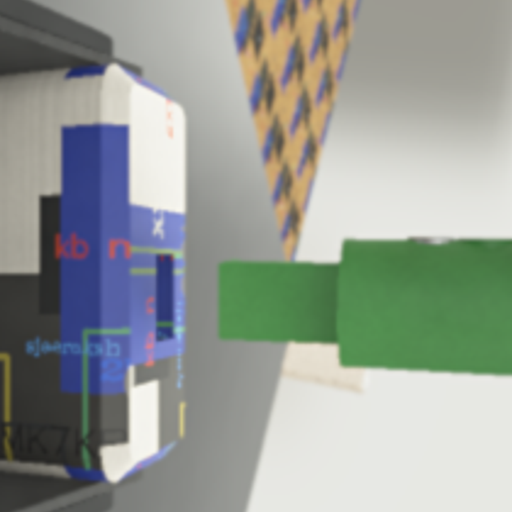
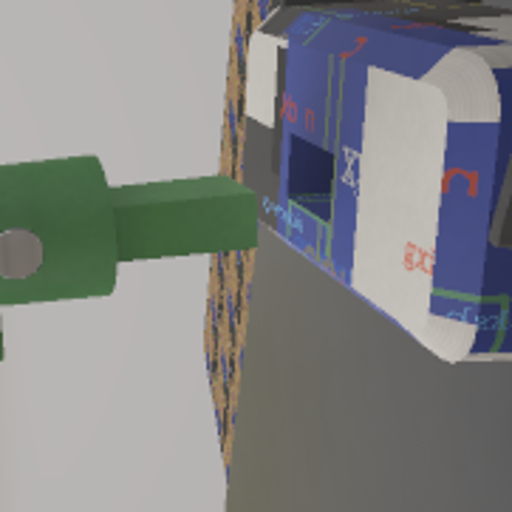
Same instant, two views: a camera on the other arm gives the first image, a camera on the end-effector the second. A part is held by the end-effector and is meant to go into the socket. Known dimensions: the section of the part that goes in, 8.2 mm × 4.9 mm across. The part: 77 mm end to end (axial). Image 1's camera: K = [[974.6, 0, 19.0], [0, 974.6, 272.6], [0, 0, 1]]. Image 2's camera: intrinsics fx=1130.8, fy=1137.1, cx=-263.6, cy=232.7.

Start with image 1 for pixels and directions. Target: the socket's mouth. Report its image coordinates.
(165, 296)
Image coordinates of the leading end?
(222, 298)
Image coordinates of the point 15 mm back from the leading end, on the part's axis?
(370, 303)
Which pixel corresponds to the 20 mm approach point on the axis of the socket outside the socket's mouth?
(361, 299)
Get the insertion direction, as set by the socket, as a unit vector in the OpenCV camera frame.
[-0.90, 0.00, 0.45]
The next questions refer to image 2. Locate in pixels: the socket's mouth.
(309, 176)
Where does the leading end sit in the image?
(242, 209)
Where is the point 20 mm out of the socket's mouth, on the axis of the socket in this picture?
(76, 189)
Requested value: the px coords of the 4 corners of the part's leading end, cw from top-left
(227, 175), (256, 193), (258, 246), (229, 225)
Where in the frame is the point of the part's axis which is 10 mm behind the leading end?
(126, 222)
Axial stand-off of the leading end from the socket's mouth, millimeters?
5.5 mm
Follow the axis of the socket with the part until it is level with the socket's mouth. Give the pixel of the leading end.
(306, 206)
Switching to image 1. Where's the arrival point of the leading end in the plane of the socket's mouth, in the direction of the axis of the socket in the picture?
(173, 298)
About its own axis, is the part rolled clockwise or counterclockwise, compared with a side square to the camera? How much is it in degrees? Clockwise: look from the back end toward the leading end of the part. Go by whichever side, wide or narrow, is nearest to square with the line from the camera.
counterclockwise, 4°
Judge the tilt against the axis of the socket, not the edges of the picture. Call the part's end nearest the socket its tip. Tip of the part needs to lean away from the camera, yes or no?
Yes
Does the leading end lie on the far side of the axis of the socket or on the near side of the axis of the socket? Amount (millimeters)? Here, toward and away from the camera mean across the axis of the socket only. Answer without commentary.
far side, 2.7 mm
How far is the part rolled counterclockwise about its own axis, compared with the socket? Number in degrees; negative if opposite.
3
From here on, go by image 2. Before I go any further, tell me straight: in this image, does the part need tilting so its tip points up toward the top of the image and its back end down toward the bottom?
No
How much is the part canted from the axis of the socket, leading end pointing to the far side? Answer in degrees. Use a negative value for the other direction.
-2
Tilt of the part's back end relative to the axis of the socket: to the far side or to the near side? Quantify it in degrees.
far side, 2°
